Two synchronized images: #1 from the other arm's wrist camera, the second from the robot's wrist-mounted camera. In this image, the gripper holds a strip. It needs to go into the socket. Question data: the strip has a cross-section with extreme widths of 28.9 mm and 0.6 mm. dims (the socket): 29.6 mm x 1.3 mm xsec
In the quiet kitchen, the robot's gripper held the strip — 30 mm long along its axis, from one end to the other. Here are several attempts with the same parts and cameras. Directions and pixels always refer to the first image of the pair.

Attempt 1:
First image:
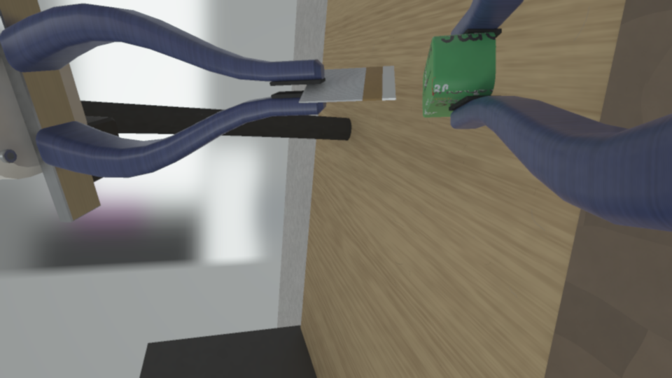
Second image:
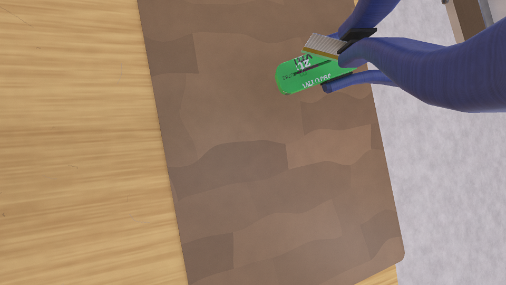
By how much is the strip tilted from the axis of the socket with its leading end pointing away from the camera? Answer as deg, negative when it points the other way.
+1.9

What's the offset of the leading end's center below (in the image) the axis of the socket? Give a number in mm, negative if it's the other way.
-0.5

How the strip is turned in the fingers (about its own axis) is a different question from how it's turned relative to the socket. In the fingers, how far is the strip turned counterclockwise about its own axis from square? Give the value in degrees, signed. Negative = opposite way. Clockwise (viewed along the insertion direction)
-15.7

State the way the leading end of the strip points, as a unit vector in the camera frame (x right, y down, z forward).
[0.99, 0.00, -0.14]

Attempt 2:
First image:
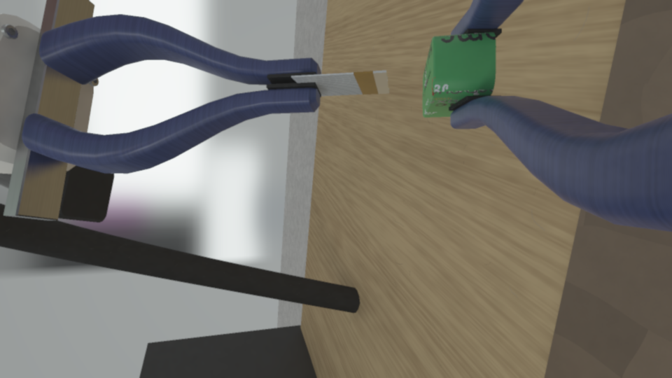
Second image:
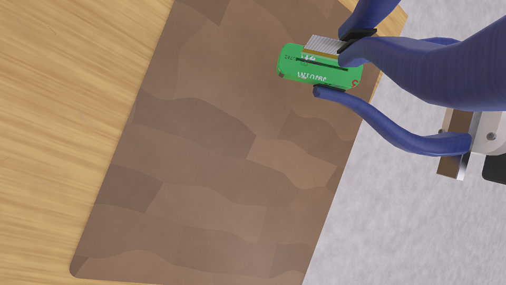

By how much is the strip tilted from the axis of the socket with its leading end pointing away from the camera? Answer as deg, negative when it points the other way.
0.0

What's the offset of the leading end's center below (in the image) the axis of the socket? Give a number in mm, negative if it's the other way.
0.0

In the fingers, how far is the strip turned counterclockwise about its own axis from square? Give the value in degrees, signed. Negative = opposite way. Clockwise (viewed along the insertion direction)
-13.0

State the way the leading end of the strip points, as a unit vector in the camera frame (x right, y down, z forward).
[0.99, 0.00, -0.17]

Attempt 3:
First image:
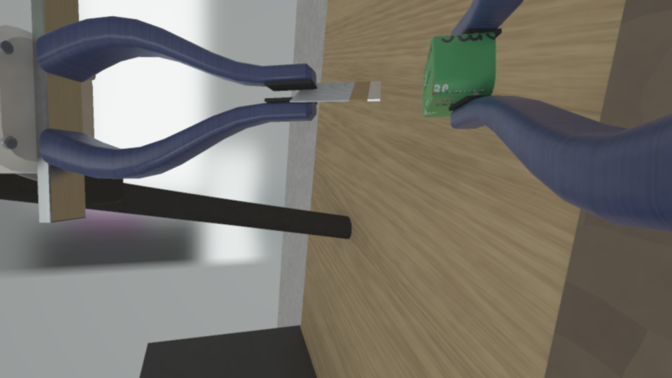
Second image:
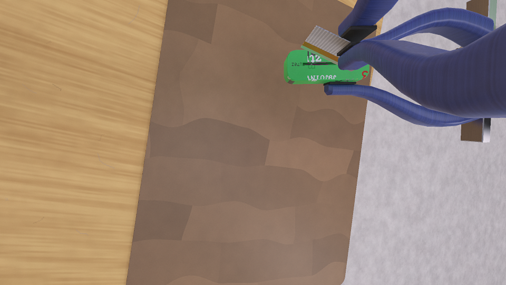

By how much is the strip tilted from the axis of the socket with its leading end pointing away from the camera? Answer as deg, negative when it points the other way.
+2.2

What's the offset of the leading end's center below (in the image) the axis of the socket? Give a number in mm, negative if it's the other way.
+2.2

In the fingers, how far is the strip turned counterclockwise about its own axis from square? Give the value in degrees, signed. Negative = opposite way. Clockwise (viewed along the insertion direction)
-25.2

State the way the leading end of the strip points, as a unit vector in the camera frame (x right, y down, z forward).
[0.99, 0.01, -0.13]
